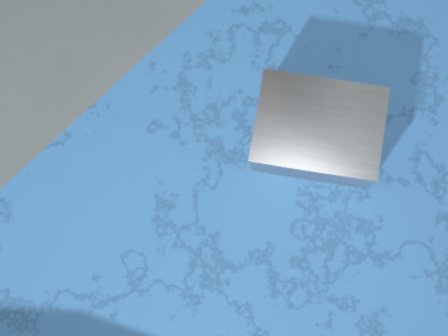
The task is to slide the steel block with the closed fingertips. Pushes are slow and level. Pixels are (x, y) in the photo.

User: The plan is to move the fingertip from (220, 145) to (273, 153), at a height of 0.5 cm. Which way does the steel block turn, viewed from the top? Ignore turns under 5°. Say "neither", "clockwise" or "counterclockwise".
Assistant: counterclockwise
